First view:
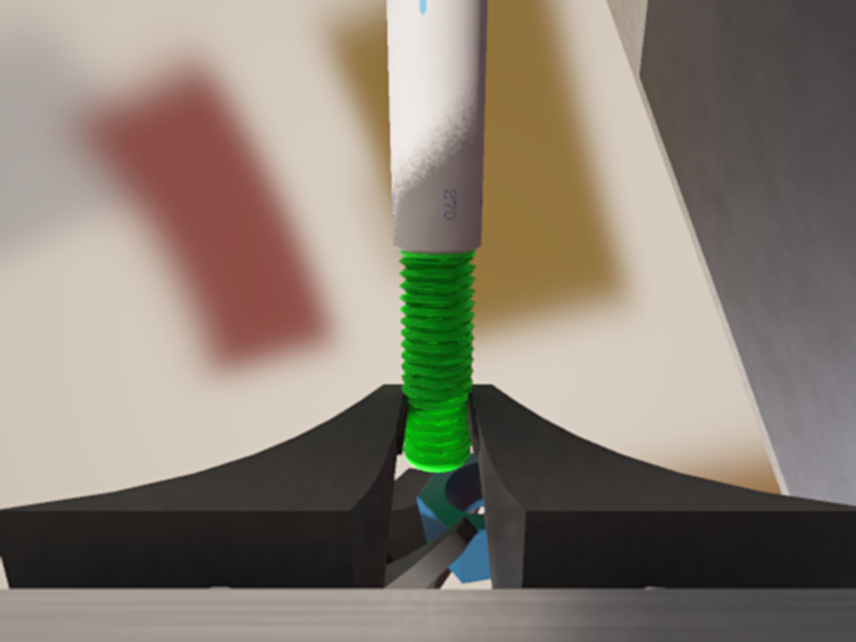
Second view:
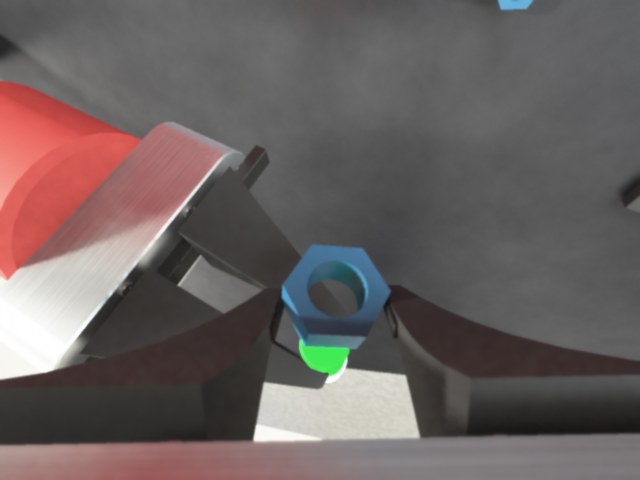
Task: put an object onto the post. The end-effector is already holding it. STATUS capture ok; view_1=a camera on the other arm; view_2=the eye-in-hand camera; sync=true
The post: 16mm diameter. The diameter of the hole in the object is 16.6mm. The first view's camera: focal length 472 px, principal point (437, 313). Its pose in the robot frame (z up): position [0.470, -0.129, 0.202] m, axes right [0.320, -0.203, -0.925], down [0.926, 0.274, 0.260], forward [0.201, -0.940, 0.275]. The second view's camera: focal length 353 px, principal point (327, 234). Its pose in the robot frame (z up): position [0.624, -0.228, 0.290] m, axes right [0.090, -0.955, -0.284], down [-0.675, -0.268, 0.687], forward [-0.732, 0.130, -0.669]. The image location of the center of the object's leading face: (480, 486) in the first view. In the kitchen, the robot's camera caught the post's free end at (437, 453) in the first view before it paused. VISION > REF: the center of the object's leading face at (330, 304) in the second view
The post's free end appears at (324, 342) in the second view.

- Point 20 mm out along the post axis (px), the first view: (437, 525)
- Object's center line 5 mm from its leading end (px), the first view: (483, 503)
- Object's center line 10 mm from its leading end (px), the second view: (335, 292)
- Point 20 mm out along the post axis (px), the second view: (323, 332)
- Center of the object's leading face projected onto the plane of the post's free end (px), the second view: (330, 309)
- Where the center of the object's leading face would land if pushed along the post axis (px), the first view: (481, 461)
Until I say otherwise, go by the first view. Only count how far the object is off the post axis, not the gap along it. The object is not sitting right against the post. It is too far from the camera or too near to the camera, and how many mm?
Too near to the camera, by 2.9 mm.
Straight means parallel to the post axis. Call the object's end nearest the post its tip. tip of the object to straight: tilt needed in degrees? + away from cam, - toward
+5°
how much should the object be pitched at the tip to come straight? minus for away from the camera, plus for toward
-5°
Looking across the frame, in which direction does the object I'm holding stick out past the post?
To the right.
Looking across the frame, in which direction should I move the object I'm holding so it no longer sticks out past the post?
To the left.
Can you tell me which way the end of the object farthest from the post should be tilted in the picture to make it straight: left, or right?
Left
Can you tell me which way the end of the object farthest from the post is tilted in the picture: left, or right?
Right
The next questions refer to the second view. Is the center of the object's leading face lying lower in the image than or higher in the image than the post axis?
Higher
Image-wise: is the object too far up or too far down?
Too far up
